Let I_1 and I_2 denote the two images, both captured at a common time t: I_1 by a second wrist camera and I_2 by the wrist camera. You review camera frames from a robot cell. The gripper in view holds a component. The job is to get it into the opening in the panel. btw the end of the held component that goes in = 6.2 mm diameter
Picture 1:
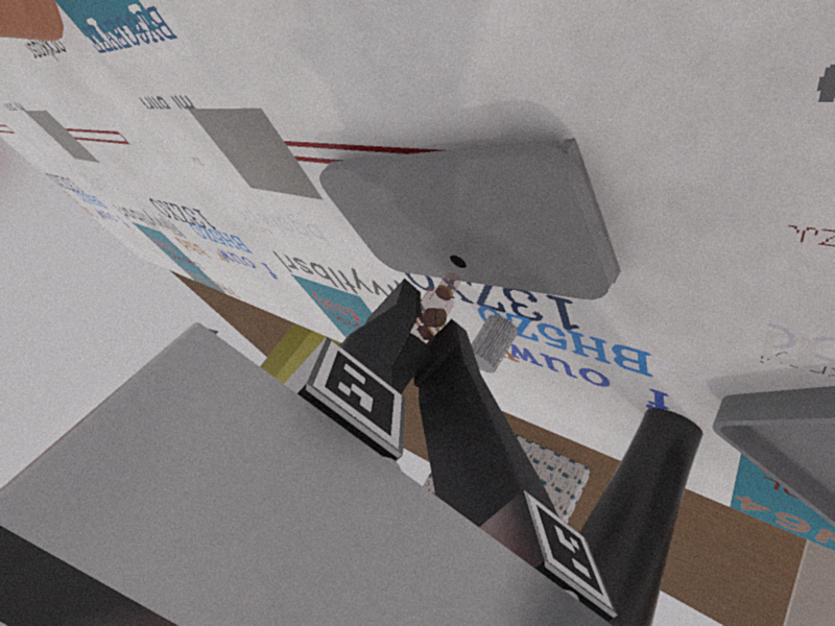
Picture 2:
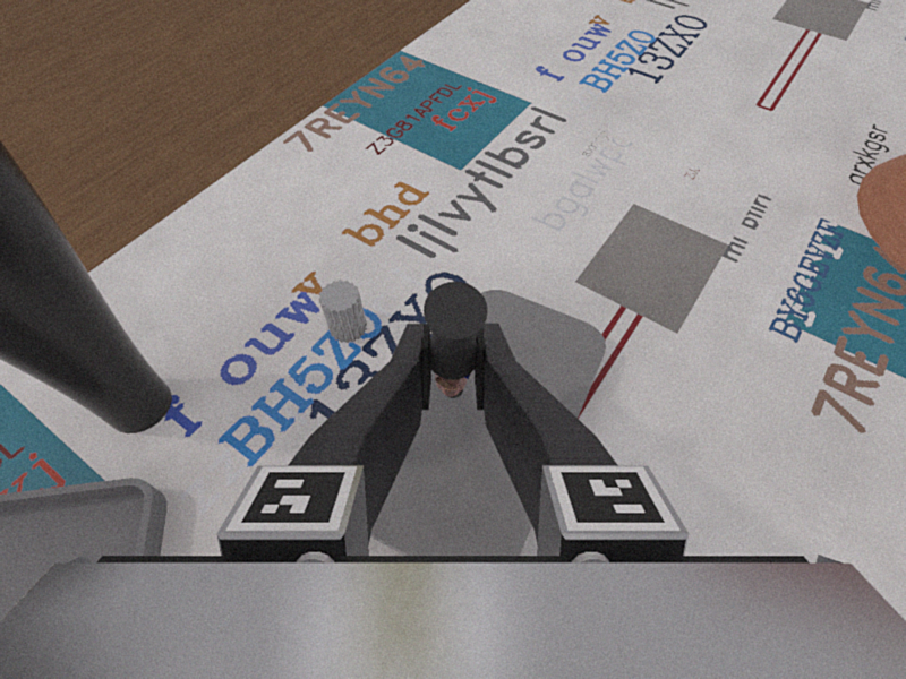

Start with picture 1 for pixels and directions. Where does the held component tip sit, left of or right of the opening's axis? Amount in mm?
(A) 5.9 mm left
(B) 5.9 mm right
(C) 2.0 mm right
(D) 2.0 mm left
C
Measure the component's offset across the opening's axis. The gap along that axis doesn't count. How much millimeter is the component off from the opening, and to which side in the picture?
2.0 mm to the right
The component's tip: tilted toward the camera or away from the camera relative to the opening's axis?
away
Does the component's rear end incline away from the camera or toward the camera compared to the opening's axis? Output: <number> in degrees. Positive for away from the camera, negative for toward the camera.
-10
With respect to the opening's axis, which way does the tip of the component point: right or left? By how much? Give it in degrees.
1° left
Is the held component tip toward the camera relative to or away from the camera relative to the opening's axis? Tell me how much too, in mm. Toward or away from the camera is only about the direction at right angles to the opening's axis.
3.6 mm toward
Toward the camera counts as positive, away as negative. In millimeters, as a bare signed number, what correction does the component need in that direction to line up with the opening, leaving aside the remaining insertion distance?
-3.6
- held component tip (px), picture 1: [453, 278]
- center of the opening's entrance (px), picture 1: [458, 261]
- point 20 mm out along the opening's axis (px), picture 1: [429, 303]
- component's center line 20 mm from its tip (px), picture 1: [427, 319]
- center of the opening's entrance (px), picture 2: [453, 389]
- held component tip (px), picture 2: [450, 388]
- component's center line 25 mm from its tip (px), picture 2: [452, 362]
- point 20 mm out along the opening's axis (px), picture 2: [453, 361]
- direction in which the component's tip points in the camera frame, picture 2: [-0.02, 0.39, 0.92]
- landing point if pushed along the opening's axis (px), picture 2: [450, 399]
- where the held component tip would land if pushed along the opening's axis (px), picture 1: [465, 261]
